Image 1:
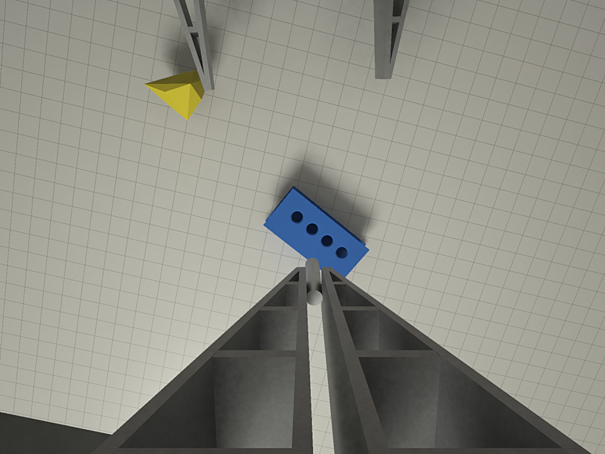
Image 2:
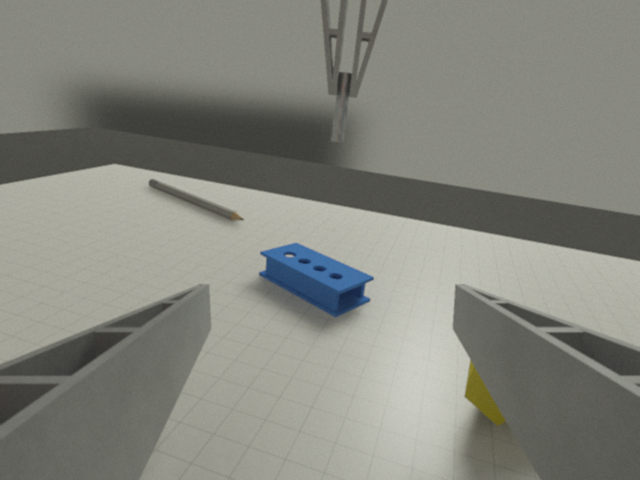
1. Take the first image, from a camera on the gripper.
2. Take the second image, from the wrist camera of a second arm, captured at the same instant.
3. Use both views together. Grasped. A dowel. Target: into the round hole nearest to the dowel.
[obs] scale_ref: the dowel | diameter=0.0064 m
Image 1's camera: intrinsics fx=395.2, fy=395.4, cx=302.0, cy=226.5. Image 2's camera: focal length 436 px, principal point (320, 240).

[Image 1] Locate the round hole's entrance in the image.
(312, 228)
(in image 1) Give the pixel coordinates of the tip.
(312, 264)
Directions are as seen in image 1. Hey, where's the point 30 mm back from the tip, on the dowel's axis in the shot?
(313, 294)
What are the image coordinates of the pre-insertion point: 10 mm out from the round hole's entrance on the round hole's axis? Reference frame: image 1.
(312, 232)
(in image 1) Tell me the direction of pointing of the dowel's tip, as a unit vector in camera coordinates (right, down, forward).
[0.00, -0.29, 0.96]
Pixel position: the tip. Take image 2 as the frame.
(337, 141)
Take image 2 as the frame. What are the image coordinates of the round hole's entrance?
(319, 268)
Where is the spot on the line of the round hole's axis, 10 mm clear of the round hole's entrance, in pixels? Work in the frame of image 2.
(321, 251)
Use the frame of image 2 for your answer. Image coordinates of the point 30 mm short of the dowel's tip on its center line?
(344, 79)
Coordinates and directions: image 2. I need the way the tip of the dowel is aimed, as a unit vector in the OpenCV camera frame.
[-0.11, 0.96, 0.27]
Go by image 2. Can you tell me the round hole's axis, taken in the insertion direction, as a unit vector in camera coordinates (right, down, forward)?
[-0.11, 0.94, 0.33]
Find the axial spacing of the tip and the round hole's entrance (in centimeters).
7.06 cm
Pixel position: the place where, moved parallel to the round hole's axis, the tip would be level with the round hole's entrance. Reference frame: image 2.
(322, 268)
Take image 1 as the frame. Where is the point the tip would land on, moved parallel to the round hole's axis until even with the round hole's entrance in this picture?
(309, 228)
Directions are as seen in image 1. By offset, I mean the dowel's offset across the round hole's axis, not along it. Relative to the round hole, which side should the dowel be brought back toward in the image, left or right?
Right
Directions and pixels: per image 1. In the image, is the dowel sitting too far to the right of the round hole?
No
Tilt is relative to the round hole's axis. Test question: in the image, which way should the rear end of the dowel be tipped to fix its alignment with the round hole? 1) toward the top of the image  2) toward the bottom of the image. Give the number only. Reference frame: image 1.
1
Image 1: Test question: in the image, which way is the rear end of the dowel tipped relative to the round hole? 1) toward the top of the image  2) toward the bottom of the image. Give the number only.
2
